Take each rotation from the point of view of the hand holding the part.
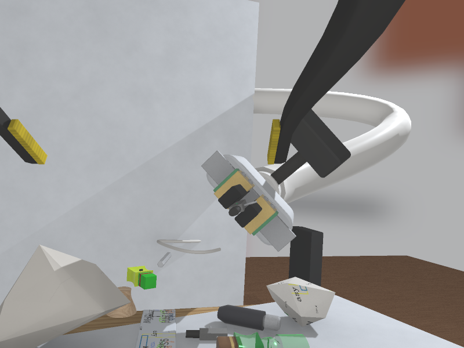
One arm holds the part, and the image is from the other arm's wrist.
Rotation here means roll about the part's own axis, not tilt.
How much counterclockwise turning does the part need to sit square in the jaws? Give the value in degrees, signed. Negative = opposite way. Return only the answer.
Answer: -25
